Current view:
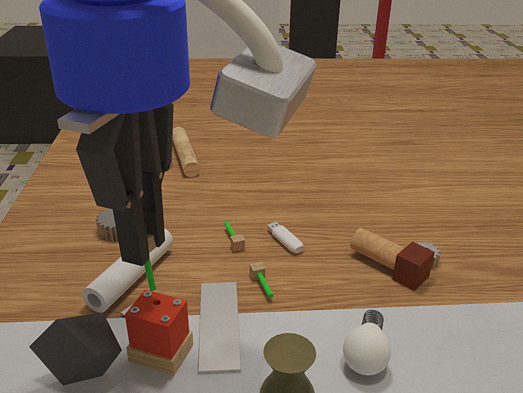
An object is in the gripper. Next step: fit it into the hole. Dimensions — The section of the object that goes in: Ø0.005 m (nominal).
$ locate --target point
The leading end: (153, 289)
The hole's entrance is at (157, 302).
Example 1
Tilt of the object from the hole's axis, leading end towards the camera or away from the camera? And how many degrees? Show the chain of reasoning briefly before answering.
Leading end at (153, 289)
20 mm back along its center line: (147, 265)
If it were straight, that would be at (150, 268)
The difference has a component of 3.9 px away from the camera
At about 0.84 px/mm, that's 3.9 / 0.84 = 4.6 mm
Its tail end leans asin(4.6 / 20) = 13° that way, so its leading end points towards the camera
Answer: towards, 13°

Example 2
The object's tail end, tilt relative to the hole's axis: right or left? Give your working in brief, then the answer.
Leading end at (153, 289)
20 mm back along its center line: (147, 265)
If it were straight, that would be at (150, 268)
The difference has a component of 2.7 px left
At about 1.39 px/mm, that's 2.7 / 1.39 = 1.9 mm
Its tail end leans asin(1.9 / 20) = 5° that way, so its leading end points right
Answer: left

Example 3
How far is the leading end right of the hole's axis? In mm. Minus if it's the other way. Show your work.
Leading end at (153, 289), hole at (157, 302)
Gap along the axis ≈ 15.4 mm
Pushed straight in, it lands at (155, 304)
Its miss has a component of 2.3 px left
Scale that way ≈ 1.33 px/mm
Offset = 2.3 / 1.33 = 1.7 mm
Answer: -1.7
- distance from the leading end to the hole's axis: 3.0 mm
